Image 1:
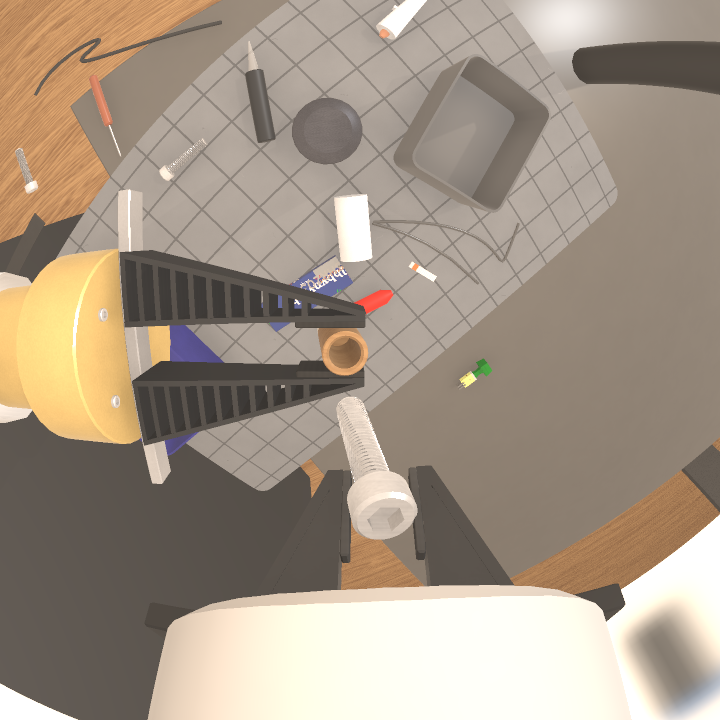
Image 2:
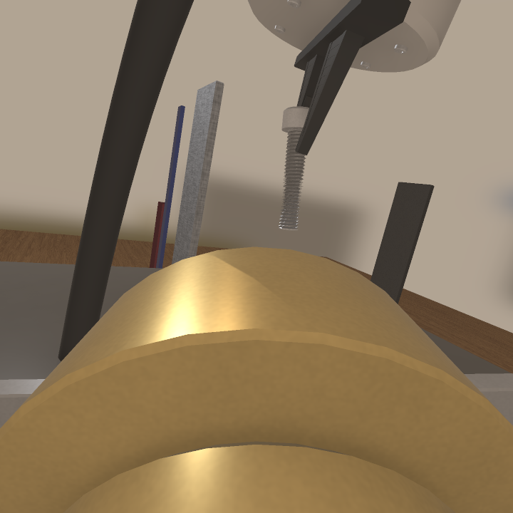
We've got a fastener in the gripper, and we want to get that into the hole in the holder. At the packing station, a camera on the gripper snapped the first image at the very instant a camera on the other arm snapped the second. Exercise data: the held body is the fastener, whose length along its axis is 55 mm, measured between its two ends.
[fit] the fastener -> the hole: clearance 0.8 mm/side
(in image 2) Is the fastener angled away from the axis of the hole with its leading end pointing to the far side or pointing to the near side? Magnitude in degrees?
Near side, 2°
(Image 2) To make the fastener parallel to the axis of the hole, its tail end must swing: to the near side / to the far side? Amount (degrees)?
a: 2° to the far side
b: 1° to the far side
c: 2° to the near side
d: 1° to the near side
c
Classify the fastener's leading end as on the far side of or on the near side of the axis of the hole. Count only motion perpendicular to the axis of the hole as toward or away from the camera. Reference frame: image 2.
Far side
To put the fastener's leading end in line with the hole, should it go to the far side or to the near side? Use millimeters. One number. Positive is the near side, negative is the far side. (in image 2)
1.5
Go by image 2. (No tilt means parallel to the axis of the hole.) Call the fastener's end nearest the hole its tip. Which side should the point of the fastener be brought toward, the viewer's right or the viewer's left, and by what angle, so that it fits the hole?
The viewer's right, 4°
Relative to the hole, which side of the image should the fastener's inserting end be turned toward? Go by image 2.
Right
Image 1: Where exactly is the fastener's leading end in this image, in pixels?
(350, 408)
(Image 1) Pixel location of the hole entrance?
(345, 354)
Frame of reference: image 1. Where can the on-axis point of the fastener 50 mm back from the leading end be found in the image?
(381, 506)
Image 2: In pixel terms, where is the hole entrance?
(254, 250)
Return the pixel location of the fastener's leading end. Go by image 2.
(288, 229)
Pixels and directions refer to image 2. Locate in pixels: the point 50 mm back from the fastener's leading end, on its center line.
(299, 121)
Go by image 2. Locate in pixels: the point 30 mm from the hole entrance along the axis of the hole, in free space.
(255, 188)
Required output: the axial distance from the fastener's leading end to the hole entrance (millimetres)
10.6 mm
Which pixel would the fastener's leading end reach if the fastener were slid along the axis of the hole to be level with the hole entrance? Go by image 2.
(287, 250)
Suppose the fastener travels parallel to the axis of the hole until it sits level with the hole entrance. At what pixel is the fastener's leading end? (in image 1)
(346, 396)
